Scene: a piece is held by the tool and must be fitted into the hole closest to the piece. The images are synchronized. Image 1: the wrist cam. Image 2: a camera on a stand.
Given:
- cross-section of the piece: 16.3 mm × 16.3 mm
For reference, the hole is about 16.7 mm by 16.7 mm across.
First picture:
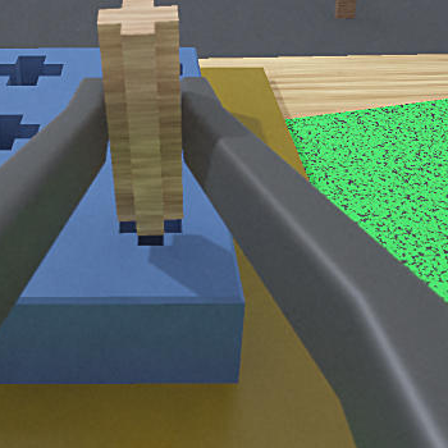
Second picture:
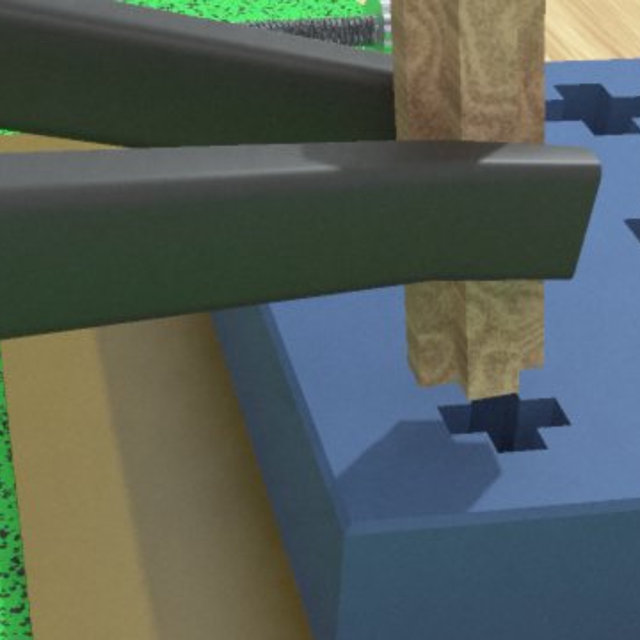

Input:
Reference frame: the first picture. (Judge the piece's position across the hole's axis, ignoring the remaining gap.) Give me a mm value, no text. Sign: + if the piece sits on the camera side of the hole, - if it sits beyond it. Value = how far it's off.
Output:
5
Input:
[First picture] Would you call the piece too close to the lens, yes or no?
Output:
Yes
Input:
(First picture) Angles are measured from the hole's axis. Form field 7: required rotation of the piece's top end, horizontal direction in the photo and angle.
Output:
Right, 3°
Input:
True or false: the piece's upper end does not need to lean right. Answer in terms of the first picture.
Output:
false
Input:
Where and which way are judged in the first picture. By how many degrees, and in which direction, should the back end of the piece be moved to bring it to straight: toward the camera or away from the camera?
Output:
7°, away from the camera
